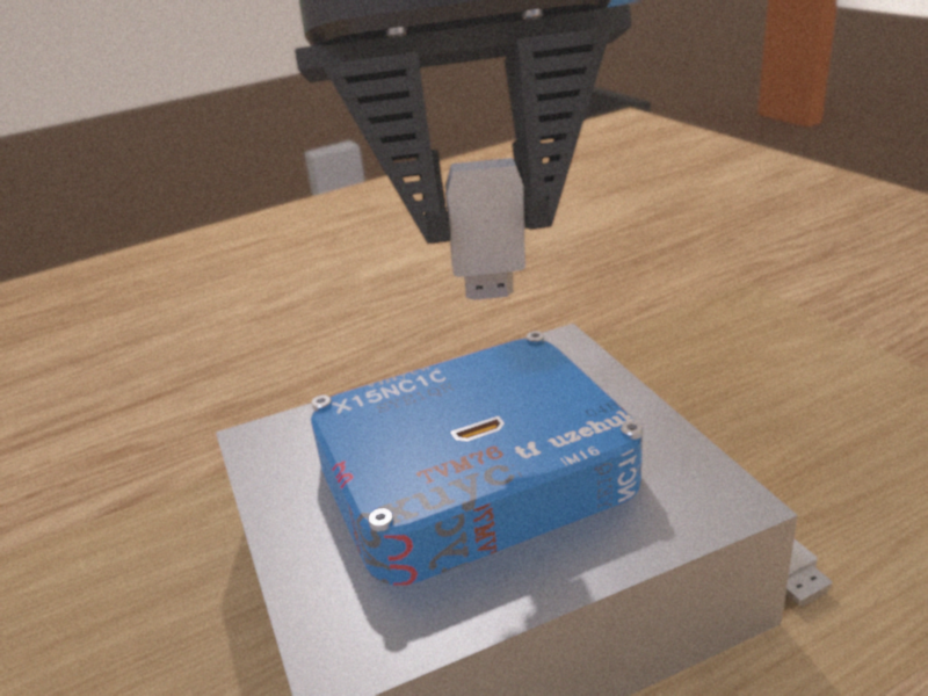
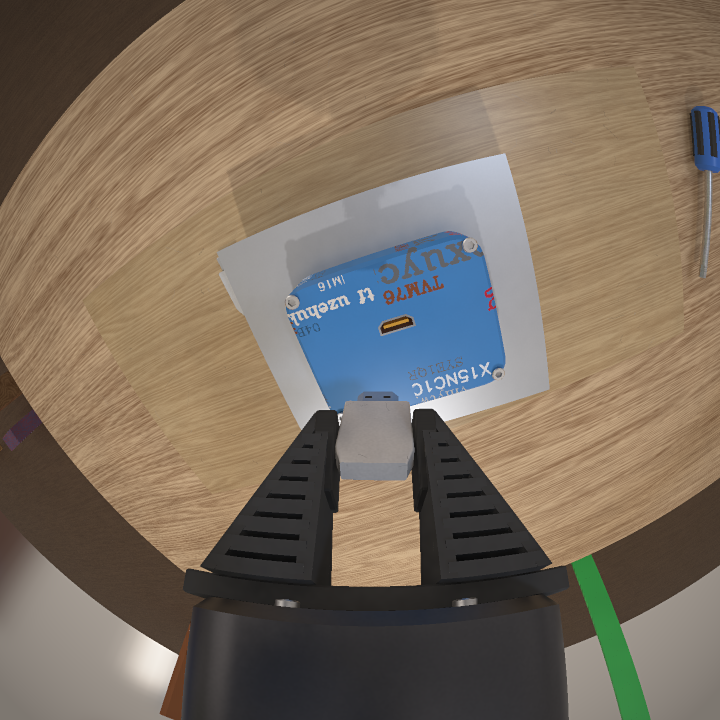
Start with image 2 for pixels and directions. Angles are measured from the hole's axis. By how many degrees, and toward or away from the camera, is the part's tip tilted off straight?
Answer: 4 degrees, away from the camera.
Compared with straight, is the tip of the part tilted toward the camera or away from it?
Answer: The tip is tilted 4° away from the camera.
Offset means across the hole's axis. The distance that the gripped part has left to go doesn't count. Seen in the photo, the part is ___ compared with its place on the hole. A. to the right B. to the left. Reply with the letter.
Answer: B
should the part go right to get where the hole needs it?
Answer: yes
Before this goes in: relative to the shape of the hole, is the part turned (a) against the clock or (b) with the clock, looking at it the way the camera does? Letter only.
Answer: b
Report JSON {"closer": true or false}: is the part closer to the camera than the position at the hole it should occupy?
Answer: {"closer": false}
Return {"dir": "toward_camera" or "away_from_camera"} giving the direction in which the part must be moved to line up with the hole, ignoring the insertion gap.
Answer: {"dir": "toward_camera"}
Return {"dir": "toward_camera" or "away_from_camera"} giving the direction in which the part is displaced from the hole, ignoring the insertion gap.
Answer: {"dir": "away_from_camera"}
